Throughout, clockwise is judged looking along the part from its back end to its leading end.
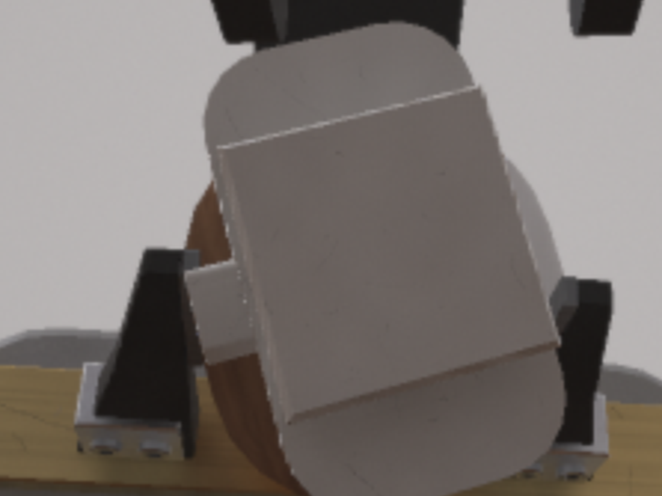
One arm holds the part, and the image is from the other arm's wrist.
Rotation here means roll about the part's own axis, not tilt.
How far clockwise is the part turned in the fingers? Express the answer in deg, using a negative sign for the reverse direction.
18.9

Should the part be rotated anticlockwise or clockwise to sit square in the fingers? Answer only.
Anticlockwise

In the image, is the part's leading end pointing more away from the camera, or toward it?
Toward
